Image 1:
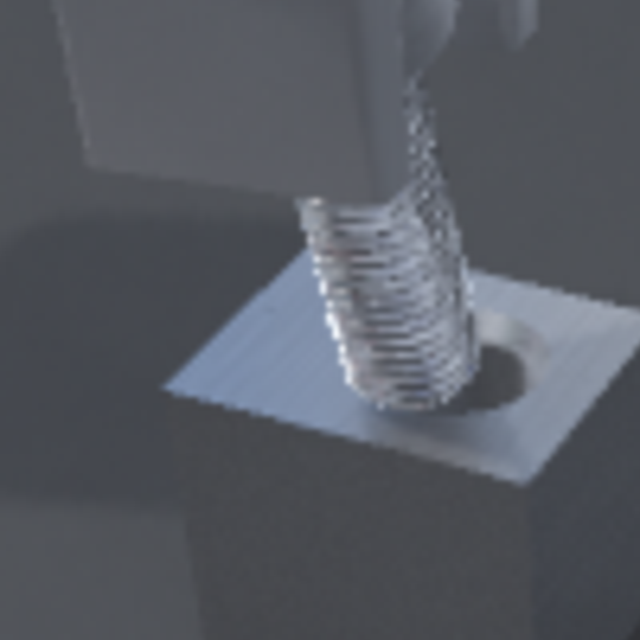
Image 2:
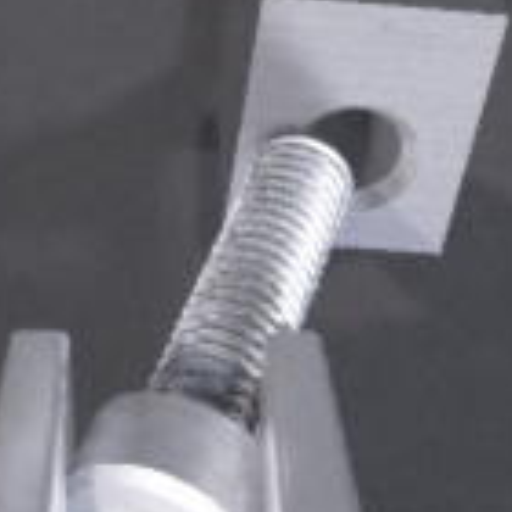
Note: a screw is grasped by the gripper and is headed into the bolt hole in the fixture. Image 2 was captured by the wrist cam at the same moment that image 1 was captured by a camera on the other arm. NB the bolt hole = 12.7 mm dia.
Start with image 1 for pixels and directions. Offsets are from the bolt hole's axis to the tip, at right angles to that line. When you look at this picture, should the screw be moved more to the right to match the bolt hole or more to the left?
right
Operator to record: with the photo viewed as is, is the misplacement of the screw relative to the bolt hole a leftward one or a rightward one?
Leftward
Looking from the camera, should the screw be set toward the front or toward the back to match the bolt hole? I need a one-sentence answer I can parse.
It should be set toward the back.
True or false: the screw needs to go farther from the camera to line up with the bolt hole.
True
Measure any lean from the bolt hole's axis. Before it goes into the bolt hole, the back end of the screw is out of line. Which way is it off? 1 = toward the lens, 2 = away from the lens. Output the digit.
1
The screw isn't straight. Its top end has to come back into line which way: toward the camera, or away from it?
away
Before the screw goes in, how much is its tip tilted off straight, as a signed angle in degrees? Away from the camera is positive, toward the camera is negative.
+19.3°
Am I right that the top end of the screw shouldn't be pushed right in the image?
No
